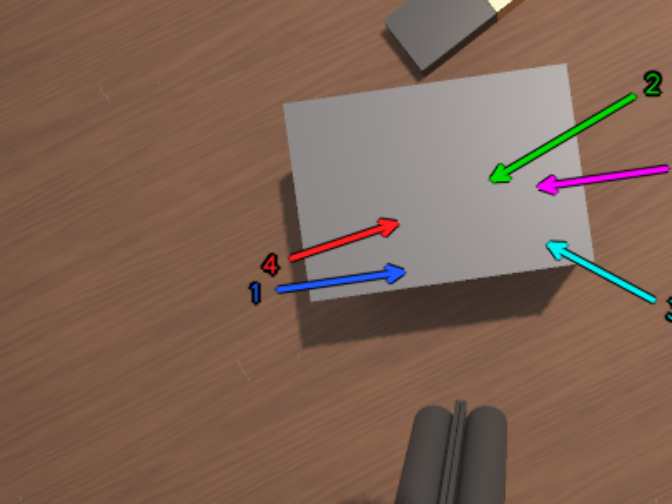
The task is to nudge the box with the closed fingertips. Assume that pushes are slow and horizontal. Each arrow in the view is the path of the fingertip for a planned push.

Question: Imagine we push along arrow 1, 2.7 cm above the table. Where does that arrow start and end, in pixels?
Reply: From (278, 289) to (401, 272)

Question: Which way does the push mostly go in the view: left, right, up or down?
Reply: right

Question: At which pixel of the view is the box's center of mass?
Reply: (449, 192)

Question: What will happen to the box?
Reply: It slides, and turns counterclockwise by about 15° (seen from above).
